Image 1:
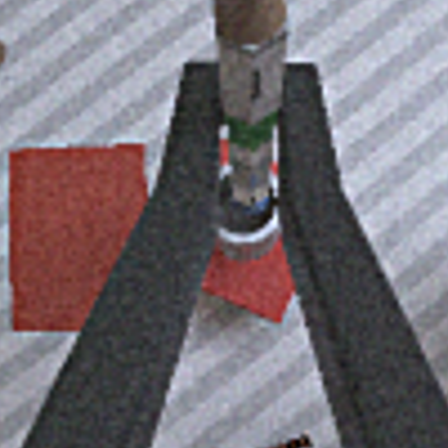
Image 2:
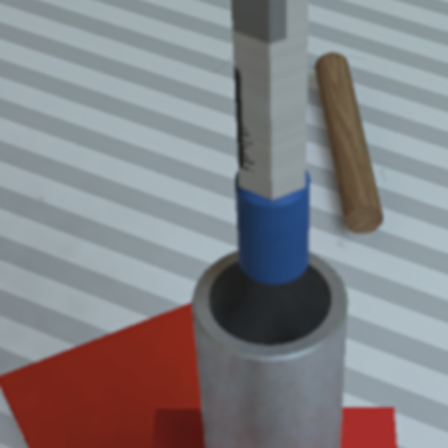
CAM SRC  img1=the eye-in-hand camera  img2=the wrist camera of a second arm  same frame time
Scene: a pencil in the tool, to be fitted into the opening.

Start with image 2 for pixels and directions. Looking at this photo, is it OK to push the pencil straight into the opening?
Yes. It's lined up and straight, so slide it straight in.
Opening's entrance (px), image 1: [243, 201]
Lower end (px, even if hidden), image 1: [249, 197]
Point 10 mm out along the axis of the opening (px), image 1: [243, 195]
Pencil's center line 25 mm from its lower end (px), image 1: [249, 179]
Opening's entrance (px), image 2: [270, 298]
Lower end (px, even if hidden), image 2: [273, 263]
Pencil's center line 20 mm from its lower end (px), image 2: [272, 138]
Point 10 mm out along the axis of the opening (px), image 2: [269, 243]
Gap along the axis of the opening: 7.8 mm
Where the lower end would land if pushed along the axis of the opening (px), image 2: [274, 306]
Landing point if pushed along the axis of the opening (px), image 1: [249, 202]
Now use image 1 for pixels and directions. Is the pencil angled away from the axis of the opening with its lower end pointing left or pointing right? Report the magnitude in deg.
0°
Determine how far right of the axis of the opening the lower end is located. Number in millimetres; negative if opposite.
1.5
